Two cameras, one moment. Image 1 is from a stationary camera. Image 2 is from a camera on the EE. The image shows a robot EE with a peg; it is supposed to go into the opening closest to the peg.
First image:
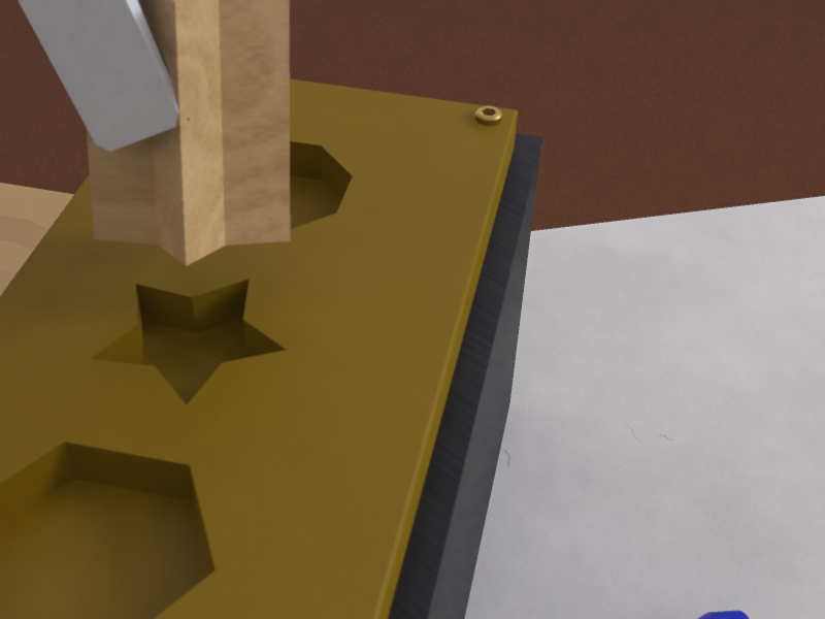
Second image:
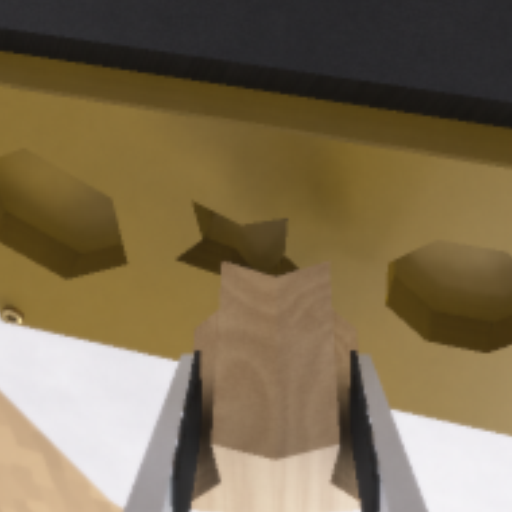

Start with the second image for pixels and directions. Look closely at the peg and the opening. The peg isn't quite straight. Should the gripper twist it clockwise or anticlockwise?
anticlockwise
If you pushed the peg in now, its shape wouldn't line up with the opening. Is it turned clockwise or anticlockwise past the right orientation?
It's turned clockwise past it.
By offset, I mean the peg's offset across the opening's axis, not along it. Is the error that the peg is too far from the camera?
No
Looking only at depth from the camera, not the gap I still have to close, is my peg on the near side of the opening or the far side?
It's on the near side.
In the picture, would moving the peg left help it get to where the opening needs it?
Yes
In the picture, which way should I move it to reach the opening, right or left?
left
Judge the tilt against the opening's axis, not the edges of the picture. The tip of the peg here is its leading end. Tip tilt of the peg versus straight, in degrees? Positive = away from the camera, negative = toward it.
+9°
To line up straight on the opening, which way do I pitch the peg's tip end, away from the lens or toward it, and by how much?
Toward the lens, 9°
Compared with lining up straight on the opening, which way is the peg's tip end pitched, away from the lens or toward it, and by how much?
Away from the lens, 9°
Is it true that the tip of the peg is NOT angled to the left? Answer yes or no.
no
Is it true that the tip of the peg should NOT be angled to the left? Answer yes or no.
yes
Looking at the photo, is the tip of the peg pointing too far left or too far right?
It's pointing too far left.
